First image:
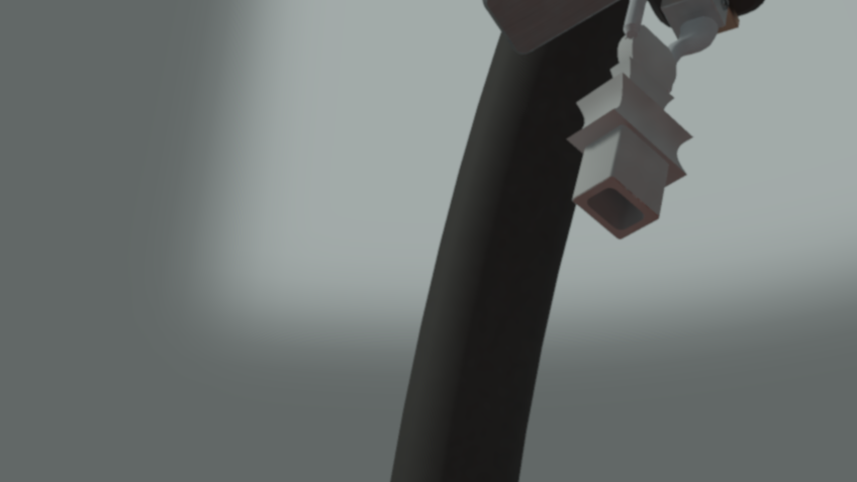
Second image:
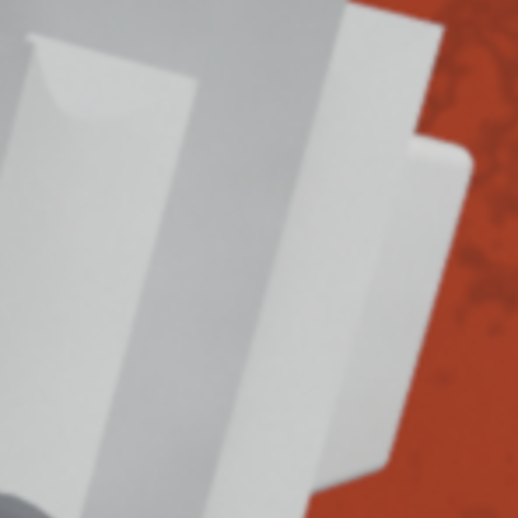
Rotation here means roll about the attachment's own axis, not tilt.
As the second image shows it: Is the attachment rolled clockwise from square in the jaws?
yes
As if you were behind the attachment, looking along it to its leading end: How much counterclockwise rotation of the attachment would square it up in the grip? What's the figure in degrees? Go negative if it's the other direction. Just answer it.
18
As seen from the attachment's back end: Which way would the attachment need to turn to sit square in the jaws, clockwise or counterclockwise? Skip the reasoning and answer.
counterclockwise
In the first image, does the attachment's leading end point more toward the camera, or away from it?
toward
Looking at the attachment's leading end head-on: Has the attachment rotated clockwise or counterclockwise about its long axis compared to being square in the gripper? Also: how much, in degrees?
18° counterclockwise
